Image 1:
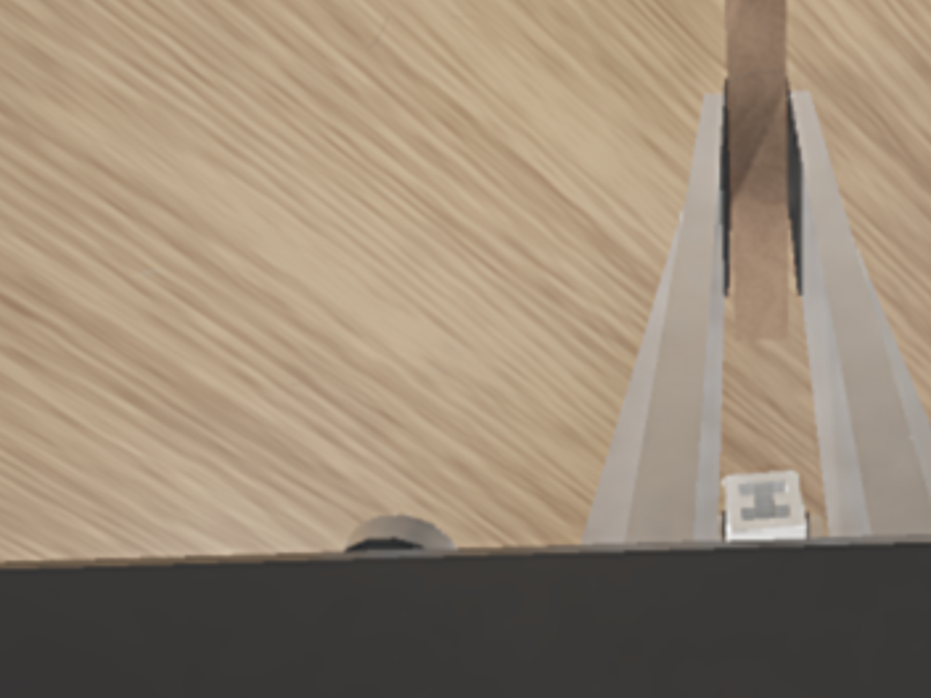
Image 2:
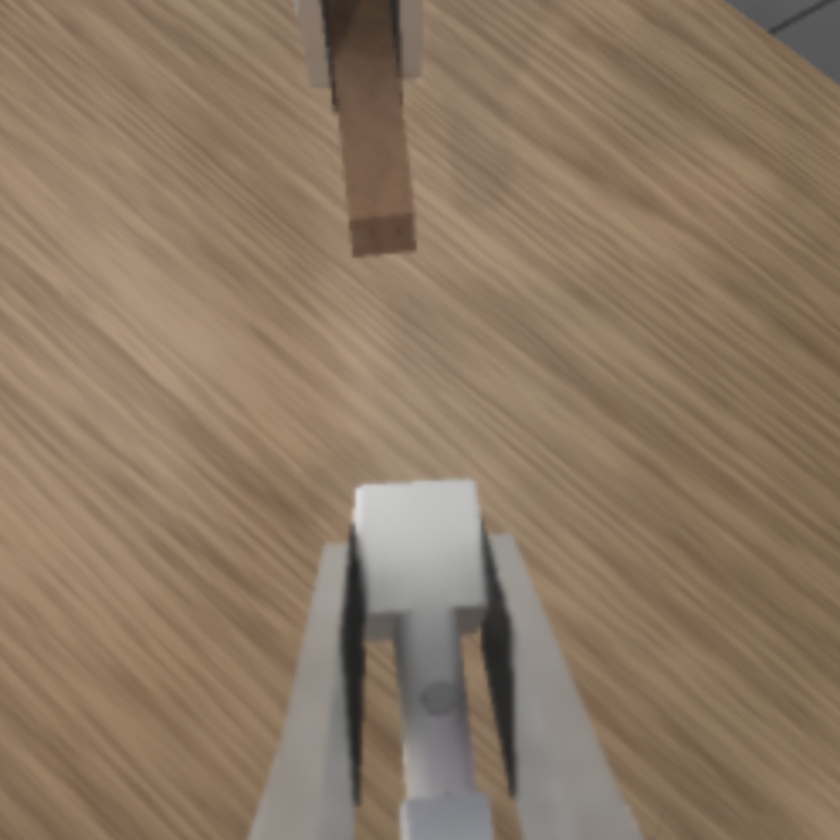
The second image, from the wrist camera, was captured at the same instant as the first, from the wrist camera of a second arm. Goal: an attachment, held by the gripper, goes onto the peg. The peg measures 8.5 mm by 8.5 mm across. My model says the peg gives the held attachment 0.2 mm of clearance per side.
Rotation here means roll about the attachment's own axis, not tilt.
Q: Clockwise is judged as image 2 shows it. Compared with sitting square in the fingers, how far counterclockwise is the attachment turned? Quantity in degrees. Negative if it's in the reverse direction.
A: -4.5
